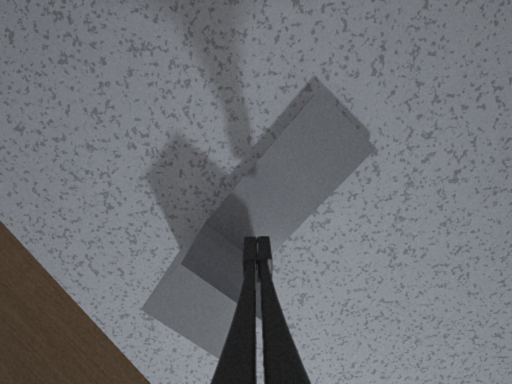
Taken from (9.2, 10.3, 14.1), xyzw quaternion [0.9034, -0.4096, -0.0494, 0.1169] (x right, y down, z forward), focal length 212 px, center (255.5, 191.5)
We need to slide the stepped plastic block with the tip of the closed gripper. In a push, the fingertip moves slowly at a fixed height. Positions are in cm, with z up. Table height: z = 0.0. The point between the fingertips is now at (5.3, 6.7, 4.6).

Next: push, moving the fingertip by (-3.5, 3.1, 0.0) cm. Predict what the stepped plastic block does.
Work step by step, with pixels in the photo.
The push goes from (257, 247) to (165, 258).
In the photo, it goes mostly left.
The center of mass is at (240, 244). Projected to the push's height, it's at (236, 269).
The push's line passes above the center of mass.
Pushing left, above the center of mass, turns it counterclockwise.
Answer: It slides, and turns counterclockwise by about 15° (seen from above).

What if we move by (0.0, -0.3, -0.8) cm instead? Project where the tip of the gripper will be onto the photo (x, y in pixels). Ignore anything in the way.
(260, 243)

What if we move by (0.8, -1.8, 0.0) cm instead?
(294, 258)

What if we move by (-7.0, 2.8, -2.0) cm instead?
(149, 281)
